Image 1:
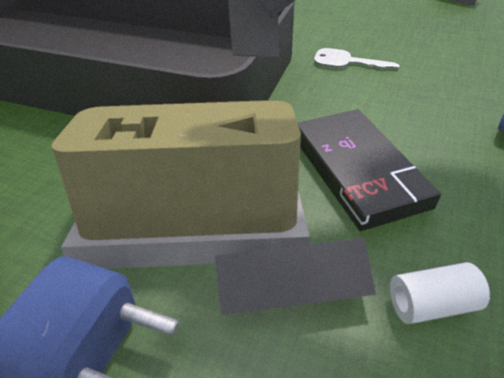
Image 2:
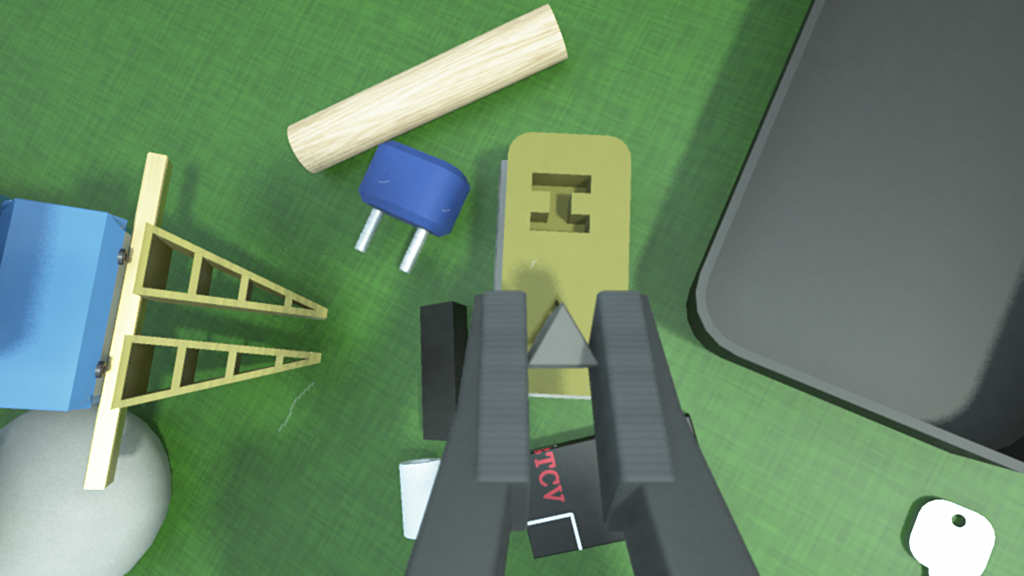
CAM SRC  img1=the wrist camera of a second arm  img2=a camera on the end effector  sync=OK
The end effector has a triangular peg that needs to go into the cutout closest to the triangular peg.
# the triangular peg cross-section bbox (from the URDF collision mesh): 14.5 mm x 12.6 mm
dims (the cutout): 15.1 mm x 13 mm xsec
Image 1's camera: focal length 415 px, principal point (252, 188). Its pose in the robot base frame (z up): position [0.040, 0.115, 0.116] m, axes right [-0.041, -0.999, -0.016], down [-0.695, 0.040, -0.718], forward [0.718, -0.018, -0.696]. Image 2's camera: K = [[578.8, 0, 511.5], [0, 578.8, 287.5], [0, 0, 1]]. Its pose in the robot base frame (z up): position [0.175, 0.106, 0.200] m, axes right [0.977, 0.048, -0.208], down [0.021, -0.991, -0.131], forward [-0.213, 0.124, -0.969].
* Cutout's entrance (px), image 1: (240, 123)
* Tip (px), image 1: (261, 53)
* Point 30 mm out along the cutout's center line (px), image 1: (236, 26)
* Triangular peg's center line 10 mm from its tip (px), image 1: (259, 17)
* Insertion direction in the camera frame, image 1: [0.02, 0.85, 0.53]
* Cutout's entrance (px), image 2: (555, 328)
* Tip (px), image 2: (548, 351)
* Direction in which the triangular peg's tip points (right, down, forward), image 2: [-0.03, 0.15, 0.99]
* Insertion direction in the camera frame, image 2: [0.00, 0.12, 0.99]
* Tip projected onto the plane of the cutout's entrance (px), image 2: (543, 352)
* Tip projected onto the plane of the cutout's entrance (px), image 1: (262, 126)

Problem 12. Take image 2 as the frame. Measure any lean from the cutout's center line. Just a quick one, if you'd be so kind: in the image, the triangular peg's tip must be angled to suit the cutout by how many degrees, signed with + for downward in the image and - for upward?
-2°

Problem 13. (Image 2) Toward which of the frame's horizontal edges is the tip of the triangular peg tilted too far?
Toward the bottom edge

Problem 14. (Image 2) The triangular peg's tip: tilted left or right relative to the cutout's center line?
Left

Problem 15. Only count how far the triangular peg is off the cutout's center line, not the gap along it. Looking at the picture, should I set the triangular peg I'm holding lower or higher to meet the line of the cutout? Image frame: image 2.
higher

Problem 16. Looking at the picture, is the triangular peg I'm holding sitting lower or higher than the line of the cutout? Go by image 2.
lower

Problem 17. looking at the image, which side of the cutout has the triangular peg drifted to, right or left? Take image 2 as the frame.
left

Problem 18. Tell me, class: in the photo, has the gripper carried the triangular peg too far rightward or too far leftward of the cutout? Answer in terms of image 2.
It has carried it too far leftward.

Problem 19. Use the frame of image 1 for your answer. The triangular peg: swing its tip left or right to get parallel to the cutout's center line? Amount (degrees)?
2° left
